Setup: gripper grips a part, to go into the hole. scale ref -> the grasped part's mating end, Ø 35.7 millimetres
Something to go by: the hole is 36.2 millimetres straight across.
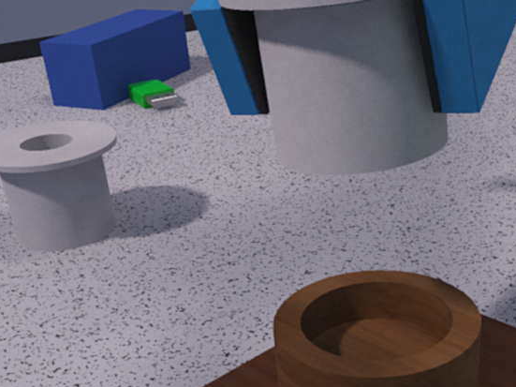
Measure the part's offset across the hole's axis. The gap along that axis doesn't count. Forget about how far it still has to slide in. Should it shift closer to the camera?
No
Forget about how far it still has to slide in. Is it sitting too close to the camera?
Yes
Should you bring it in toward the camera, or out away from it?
Out away from it
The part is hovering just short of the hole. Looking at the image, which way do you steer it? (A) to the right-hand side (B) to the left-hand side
A
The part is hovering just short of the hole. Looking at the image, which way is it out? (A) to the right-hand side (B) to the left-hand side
B
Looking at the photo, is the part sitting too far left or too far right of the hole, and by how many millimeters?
Too far left, 2 mm
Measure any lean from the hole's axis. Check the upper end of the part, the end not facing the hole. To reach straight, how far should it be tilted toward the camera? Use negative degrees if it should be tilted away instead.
2.2°
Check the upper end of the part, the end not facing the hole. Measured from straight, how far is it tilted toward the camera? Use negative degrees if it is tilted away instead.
-2.2°
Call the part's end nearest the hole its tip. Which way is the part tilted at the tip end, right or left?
Right
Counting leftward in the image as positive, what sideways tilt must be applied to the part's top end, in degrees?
-4.2°
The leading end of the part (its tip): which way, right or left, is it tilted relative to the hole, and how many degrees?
Right, 4.2°
